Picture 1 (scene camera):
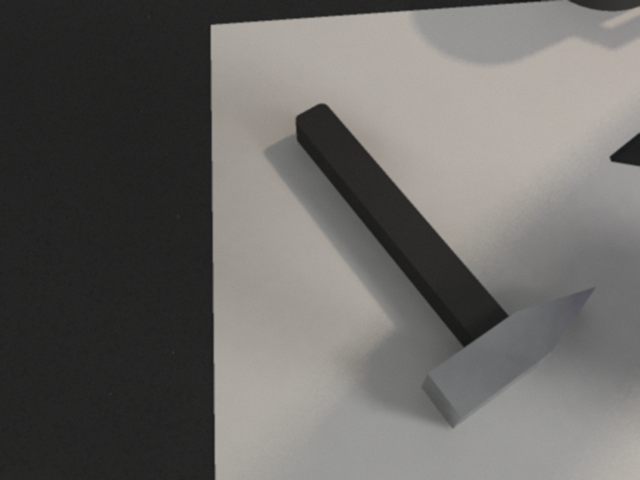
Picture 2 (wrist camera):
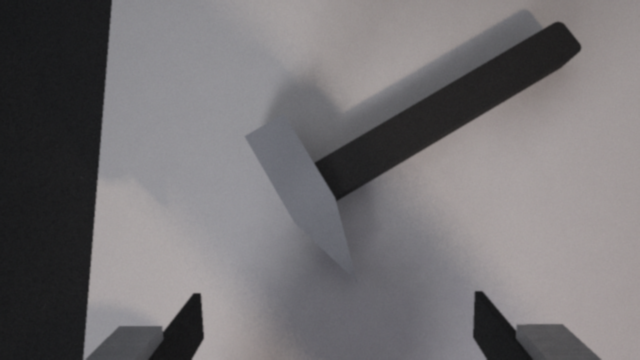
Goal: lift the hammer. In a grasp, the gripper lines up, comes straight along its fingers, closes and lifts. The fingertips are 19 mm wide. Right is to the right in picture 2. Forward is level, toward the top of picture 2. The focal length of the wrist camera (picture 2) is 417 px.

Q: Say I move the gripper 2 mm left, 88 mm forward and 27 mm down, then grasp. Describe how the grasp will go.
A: The fingers miss it, and close on air.

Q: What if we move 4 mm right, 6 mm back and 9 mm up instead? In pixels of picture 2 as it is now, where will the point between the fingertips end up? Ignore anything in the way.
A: [349, 336]

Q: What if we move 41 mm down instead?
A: [336, 303]
